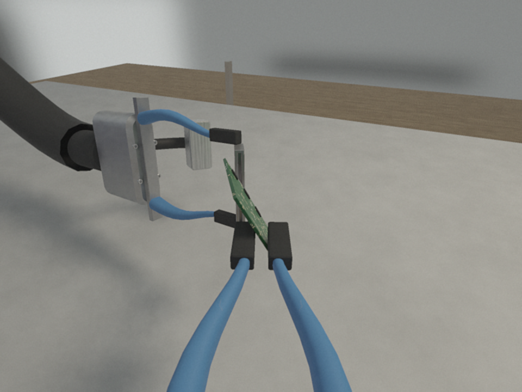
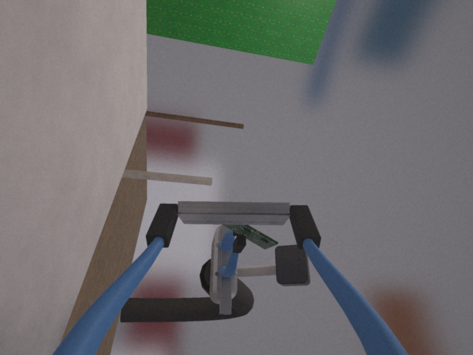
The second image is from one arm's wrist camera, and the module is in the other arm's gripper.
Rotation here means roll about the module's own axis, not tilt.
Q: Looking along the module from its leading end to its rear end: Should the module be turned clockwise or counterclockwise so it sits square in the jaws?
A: counterclockwise

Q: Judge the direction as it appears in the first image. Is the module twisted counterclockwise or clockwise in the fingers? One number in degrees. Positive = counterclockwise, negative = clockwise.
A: 29.3

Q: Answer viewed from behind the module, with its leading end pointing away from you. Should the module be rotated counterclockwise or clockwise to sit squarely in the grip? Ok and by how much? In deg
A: 29.3° clockwise

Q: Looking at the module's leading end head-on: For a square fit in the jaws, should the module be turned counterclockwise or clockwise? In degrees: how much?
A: 29.3° counterclockwise
